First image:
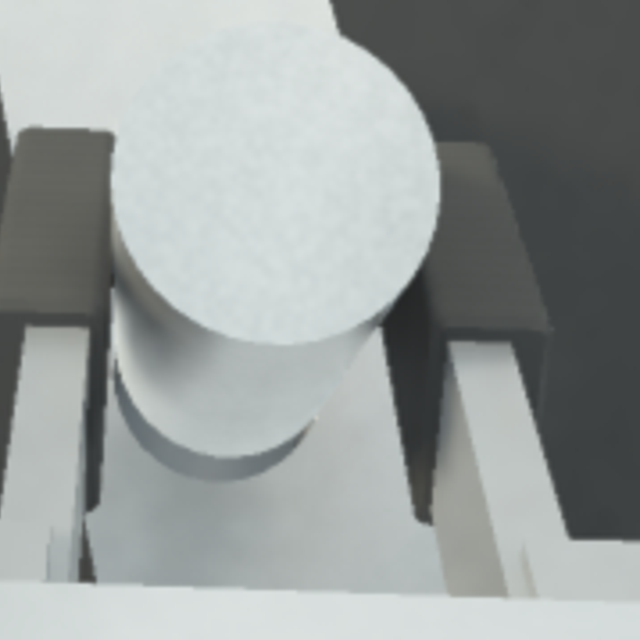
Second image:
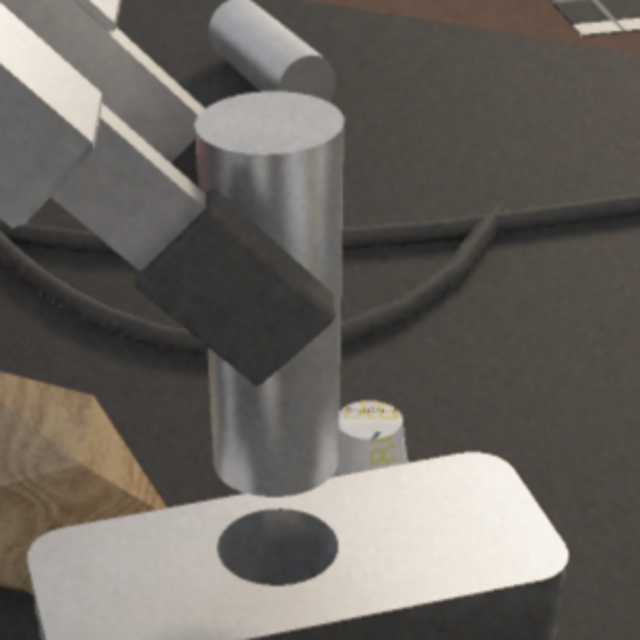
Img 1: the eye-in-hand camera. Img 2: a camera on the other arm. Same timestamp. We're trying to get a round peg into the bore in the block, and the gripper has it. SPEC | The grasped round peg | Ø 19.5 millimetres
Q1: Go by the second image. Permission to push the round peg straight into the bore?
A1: Yes. It's lined up and straight, so guide it straight in.
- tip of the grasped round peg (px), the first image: (228, 338)
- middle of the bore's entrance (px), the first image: (218, 370)
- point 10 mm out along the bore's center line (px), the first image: (223, 353)
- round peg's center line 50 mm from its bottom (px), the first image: (270, 195)
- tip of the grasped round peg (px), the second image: (276, 459)
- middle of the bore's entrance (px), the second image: (277, 546)
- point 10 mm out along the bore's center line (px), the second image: (276, 497)
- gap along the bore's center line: 0.0175 m
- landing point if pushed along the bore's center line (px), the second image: (277, 546)
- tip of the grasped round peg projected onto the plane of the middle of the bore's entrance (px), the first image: (218, 370)
